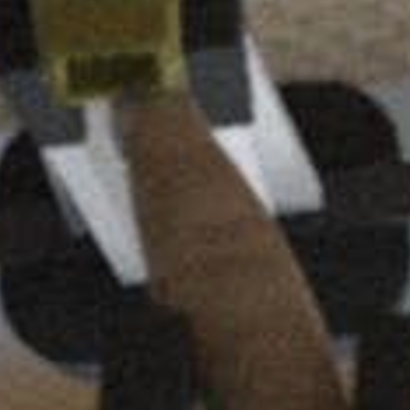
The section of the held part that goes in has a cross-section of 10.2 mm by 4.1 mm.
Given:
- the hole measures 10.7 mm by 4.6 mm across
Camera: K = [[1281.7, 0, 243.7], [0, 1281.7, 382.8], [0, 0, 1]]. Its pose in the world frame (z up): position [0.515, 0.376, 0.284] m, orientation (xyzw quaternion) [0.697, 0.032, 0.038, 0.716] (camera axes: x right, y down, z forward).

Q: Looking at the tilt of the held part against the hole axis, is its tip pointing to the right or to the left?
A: Left
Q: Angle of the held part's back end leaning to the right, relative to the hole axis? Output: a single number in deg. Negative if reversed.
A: +12
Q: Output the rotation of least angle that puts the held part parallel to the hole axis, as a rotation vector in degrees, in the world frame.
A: [3, -8, 8]
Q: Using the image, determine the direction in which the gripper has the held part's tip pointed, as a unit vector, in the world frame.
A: [-0.22, -0.69, -0.69]
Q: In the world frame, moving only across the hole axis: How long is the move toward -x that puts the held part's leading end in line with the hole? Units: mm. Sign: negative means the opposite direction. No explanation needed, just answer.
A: +4.1
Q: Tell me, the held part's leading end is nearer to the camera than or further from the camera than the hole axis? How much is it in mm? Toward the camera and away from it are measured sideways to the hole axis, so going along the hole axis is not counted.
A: Further, 2.5 mm
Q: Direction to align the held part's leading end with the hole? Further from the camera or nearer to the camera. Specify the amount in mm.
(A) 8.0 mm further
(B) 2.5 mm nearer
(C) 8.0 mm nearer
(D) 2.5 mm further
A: B
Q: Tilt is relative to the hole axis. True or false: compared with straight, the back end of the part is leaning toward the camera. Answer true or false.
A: true
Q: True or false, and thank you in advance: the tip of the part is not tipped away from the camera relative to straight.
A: False
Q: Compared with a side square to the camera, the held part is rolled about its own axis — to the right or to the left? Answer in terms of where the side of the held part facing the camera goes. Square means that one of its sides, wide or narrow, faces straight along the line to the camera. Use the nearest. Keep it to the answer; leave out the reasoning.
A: Right
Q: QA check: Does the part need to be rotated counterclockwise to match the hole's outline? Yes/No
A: Yes
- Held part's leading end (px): [145, 97]
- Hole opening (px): [109, 74]
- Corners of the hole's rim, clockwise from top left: [61, 61], [154, 55], [156, 87], [66, 93]
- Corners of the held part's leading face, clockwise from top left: [122, 90], [169, 88], [167, 104], [121, 107]
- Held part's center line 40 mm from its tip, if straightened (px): [164, 348]
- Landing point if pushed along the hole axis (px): [145, 90]
